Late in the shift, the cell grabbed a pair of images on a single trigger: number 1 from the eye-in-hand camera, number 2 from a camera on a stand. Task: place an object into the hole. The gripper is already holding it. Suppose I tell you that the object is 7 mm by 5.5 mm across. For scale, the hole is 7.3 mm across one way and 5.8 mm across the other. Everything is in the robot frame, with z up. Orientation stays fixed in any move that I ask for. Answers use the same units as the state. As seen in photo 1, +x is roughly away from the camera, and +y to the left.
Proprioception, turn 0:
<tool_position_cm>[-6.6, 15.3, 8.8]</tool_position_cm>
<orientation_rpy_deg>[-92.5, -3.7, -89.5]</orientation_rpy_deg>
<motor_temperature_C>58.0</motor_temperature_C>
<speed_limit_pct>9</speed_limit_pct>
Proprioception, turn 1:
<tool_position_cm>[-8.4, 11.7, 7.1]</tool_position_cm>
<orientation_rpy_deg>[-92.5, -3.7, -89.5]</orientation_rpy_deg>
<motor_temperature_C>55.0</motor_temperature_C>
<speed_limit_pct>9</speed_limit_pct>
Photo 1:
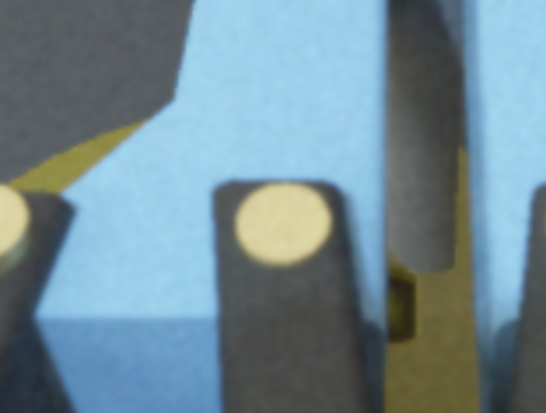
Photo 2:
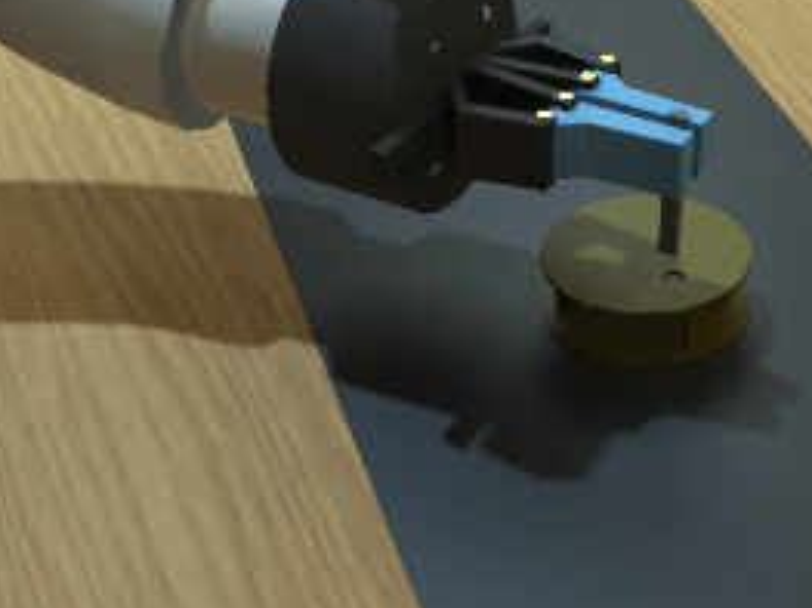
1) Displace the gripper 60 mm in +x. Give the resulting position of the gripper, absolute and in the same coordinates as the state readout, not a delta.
[-2.4, 11.7, 7.1]

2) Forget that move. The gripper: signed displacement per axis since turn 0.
[-1.8, -3.6, -1.7]

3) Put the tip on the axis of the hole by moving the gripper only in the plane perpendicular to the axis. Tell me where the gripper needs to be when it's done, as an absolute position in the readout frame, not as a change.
[-8.3, 11.9, 7.1]
